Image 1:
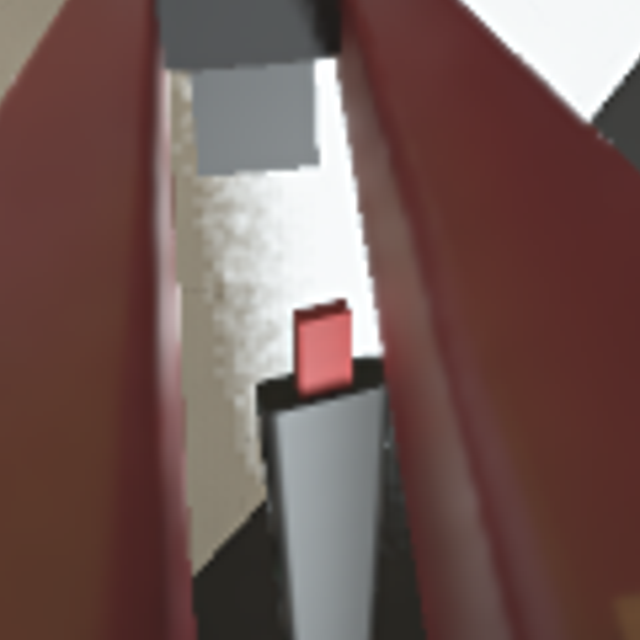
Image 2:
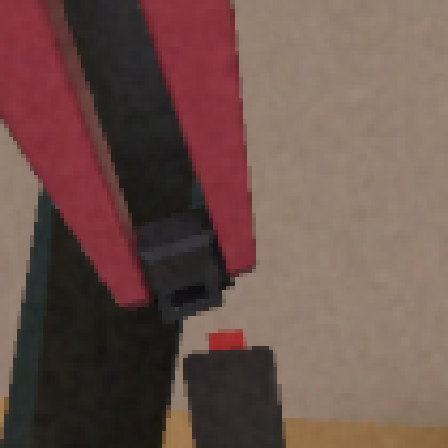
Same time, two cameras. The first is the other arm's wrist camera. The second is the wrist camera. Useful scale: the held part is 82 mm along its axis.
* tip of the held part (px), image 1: (322, 310)
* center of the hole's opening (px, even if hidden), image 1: (256, 146)
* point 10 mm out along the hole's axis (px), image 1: (263, 254)
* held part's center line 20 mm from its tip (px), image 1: (326, 481)
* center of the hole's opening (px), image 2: (188, 296)
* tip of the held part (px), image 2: (225, 336)
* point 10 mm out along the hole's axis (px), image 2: (190, 323)
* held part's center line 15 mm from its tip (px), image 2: (232, 389)
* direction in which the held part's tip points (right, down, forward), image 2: [-0.04, -0.27, 0.96]
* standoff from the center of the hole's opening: 16.5 mm
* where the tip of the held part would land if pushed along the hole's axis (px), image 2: (218, 289)
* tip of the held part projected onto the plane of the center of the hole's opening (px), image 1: (315, 136)

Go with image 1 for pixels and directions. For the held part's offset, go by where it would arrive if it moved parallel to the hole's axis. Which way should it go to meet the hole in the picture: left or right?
Left

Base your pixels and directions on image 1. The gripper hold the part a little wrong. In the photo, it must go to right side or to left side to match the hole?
Left side

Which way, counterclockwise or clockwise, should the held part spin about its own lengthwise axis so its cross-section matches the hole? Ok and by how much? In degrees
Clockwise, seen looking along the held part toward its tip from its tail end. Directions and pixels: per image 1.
Unclear from this view: probably between 5° counterclockwise and 37° counterclockwise. A closer look or another angle would help.

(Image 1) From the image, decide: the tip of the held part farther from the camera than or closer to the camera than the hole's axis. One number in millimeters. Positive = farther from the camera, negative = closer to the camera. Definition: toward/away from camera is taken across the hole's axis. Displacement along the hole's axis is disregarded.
+0.6
